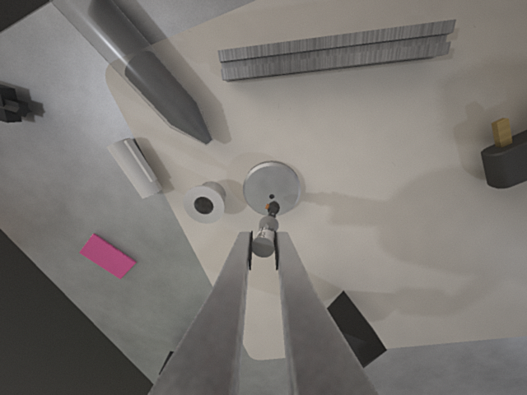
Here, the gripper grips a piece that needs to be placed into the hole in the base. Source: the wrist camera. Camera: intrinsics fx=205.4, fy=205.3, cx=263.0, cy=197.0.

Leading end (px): (275, 202)
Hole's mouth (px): (271, 196)
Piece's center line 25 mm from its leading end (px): (270, 218)
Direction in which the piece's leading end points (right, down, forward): [0.16, -0.36, 0.92]
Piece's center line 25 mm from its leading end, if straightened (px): (274, 220)
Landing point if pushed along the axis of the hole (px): (275, 196)

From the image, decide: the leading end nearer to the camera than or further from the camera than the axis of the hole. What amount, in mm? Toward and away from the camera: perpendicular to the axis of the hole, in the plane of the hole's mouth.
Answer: 0.4 mm nearer

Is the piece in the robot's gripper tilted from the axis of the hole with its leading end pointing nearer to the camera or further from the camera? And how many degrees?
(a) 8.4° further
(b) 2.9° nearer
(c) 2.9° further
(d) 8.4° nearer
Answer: c

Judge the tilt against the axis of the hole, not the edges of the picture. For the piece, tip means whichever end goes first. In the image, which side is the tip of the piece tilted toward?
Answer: Right

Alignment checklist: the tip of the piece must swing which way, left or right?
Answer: left
